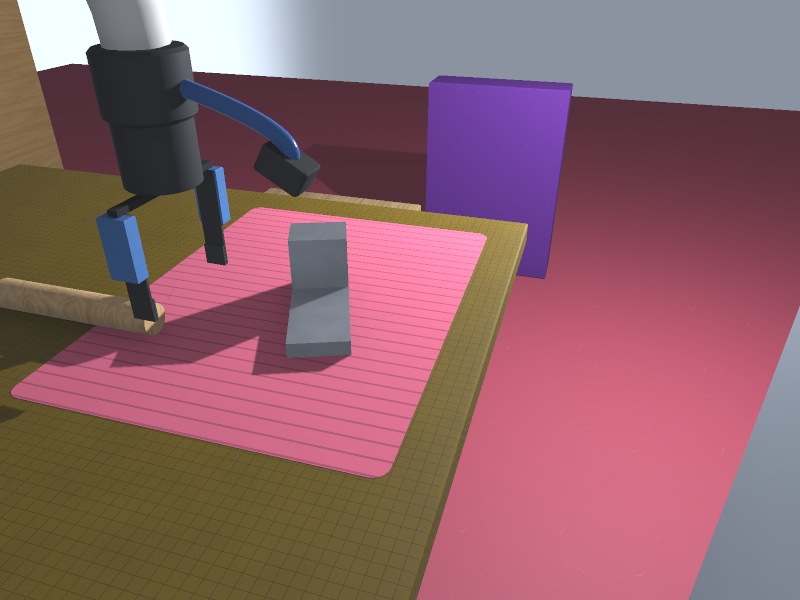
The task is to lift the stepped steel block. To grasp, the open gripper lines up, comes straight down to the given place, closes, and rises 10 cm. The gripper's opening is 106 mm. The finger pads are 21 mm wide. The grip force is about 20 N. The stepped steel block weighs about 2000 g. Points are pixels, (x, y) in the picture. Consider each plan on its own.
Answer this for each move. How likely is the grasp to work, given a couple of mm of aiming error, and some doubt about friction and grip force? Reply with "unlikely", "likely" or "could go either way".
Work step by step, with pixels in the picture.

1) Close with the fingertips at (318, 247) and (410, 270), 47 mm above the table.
Way in: a finger hits the stepped steel block at (311, 232).
Answer: unlikely

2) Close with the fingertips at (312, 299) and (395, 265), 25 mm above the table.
Way in: clear.
Between the pads: nothing. They close 2 mm to the side of it.
Answer: unlikely
